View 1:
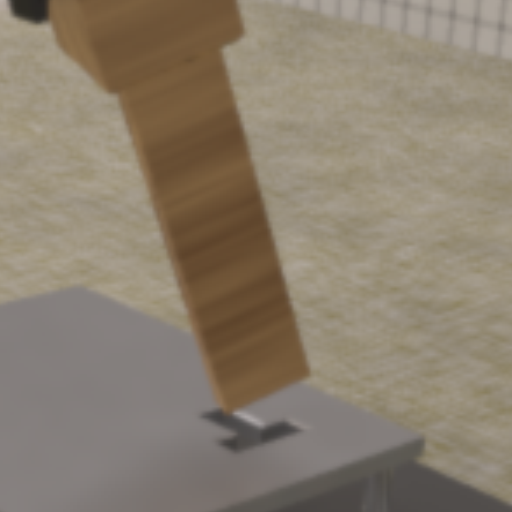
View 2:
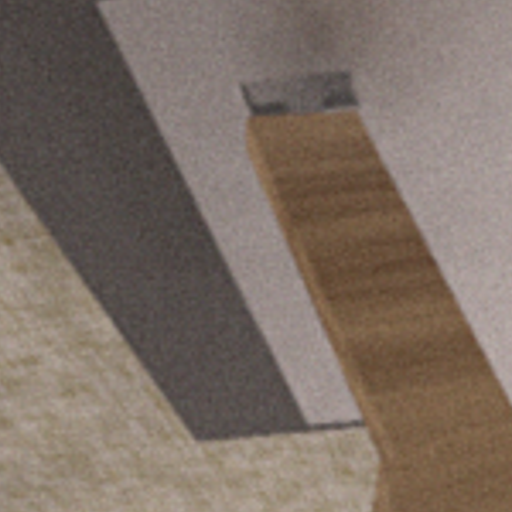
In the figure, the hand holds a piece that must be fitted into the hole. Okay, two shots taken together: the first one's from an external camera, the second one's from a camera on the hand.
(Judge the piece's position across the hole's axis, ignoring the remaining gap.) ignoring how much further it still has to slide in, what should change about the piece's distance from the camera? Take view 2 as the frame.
make it farther

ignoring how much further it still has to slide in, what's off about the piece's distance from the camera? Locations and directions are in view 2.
it's too close

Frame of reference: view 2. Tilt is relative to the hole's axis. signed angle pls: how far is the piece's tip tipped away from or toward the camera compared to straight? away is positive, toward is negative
+6.6°

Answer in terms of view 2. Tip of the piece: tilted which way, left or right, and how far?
20.3° to the left

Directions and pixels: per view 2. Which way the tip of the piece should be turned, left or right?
It should be turned to the right.

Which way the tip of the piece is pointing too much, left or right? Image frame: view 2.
It points too much to the left.

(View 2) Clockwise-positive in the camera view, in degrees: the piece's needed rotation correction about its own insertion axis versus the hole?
-19.5°

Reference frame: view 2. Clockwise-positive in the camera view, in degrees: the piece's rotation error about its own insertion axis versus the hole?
19.5°
